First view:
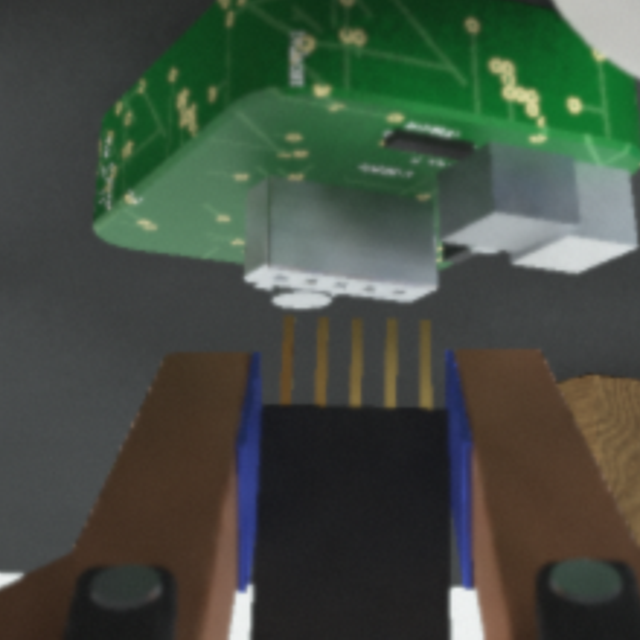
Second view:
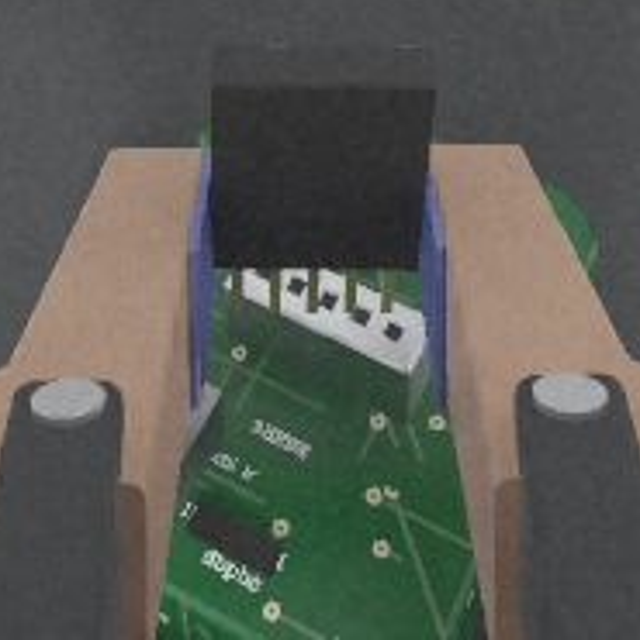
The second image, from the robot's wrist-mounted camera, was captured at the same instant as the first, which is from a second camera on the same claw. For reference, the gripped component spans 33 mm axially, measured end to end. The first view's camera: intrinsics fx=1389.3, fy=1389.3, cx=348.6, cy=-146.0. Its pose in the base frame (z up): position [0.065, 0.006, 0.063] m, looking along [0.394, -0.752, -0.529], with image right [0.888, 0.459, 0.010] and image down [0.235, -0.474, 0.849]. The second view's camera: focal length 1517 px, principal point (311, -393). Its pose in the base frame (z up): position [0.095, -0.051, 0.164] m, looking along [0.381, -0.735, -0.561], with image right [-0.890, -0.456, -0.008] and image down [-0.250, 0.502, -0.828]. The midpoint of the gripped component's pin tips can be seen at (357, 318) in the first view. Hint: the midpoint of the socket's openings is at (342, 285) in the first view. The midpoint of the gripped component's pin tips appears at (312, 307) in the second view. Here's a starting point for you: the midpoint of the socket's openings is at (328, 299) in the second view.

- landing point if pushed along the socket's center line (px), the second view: (312, 332)
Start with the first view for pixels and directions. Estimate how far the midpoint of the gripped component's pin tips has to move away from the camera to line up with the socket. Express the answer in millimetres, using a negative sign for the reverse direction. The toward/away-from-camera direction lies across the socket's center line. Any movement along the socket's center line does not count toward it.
3.4
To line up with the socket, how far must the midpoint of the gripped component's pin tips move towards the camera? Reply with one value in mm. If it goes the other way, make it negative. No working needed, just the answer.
-3.4
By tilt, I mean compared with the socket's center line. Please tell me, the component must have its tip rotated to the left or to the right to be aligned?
To the left.
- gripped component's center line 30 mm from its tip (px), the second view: (322, 90)
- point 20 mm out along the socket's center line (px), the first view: (343, 491)
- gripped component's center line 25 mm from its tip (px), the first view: (351, 594)
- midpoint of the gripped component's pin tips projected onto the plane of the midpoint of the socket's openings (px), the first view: (356, 277)
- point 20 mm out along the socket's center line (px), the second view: (327, 173)
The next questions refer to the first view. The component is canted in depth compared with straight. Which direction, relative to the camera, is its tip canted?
Toward the camera
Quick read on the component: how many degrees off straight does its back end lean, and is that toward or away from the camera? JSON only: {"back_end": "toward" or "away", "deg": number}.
{"back_end": "away", "deg": 2.7}
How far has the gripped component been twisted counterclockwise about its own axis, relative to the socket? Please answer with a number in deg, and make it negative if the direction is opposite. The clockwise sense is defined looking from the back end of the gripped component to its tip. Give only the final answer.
27.6
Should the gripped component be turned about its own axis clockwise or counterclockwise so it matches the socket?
clockwise
